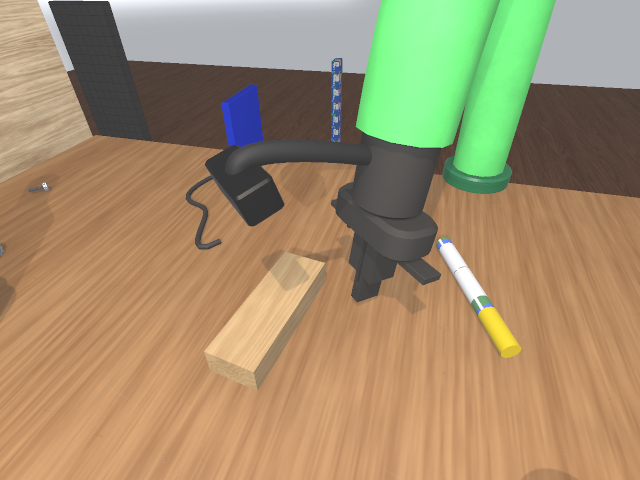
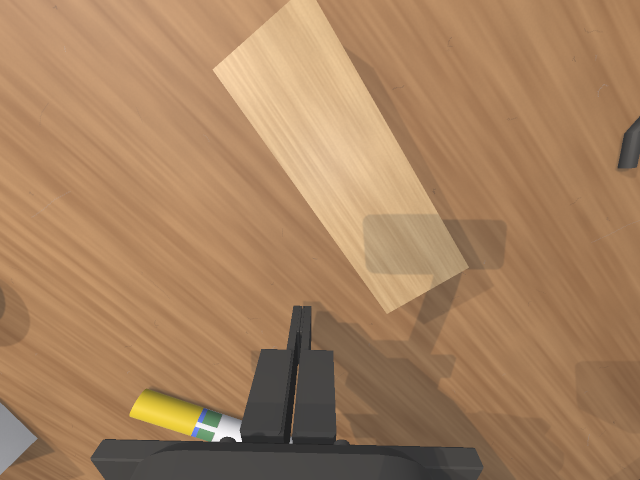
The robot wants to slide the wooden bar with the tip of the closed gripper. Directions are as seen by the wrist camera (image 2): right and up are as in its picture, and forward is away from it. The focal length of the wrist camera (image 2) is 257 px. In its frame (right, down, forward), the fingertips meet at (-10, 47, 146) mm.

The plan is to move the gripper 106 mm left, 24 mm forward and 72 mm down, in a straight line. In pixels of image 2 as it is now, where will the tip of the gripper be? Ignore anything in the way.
(144, 418)

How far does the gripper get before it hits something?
About 95 mm
